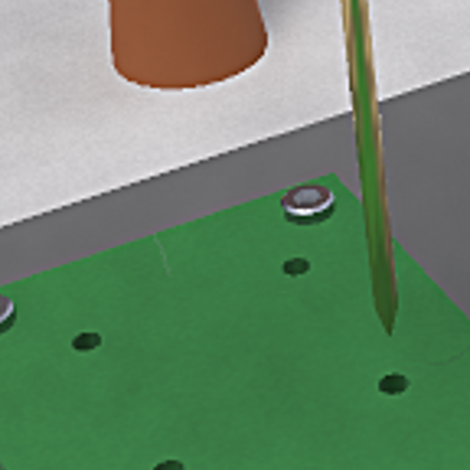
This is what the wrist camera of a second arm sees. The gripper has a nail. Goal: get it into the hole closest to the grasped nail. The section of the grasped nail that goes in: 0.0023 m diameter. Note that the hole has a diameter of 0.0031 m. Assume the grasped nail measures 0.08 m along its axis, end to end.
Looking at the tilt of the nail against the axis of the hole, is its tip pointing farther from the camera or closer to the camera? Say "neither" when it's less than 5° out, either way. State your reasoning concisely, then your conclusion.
Tip at (389, 334)
30 mm back along its center line: (360, 61)
If it were straight, that would be at (356, 59)
The difference has a component of 1.9 px closer to the camera
At about 5.7 px/mm, that's 1.9 / 5.7 = 0.3 mm
Its top leans asin(0.3 / 30) = 1° that way, so its tip points farther from the camera
=> neither
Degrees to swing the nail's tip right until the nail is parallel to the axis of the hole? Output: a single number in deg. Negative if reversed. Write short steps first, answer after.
Tip at (389, 334)
30 mm back along its center line: (360, 61)
If it were straight, that would be at (356, 59)
The difference has a component of 3.8 px right
At about 11.61 px/mm, that's 3.8 / 11.61 = 0.3 mm
Its top leans asin(0.3 / 30) = 1° that way, so its tip points left
=> 1
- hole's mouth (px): (393, 384)
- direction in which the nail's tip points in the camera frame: [0.06, 0.80, 0.60]
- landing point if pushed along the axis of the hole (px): (395, 388)
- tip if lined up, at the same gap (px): (387, 330)
